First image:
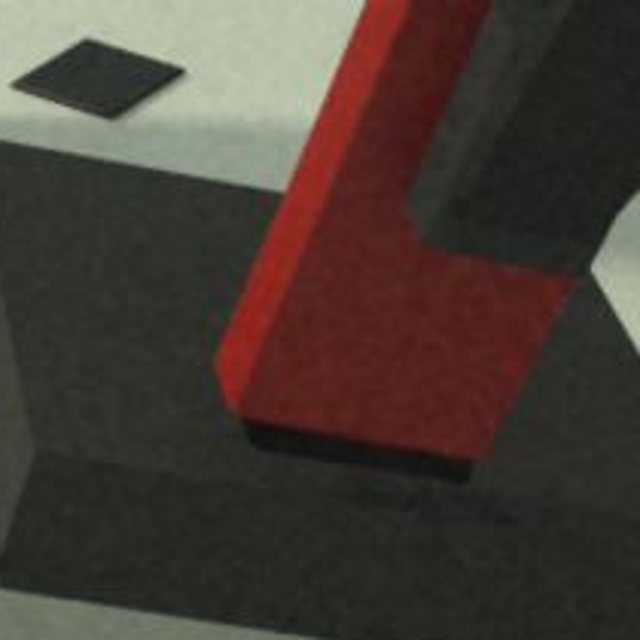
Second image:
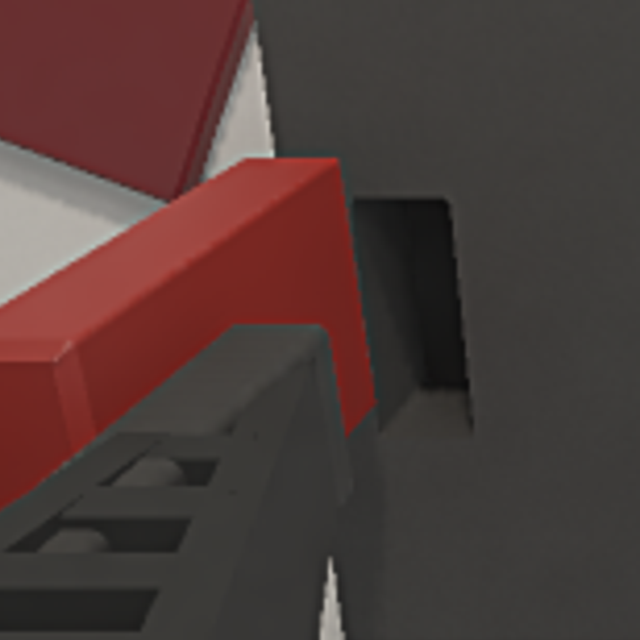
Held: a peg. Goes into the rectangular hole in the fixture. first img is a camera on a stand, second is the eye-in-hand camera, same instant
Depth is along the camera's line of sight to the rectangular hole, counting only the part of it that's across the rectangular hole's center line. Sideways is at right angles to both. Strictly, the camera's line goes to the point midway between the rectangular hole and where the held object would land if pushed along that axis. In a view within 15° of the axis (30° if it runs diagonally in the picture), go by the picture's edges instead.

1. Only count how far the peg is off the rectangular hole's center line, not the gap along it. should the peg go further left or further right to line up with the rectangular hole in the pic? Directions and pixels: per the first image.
further right

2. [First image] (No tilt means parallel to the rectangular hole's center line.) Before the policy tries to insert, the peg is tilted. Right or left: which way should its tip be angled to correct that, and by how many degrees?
Right, 2 degrees

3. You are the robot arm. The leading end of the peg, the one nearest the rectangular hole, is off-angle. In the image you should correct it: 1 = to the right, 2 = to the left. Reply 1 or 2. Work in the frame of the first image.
1

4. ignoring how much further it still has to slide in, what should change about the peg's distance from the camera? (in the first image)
make it farther
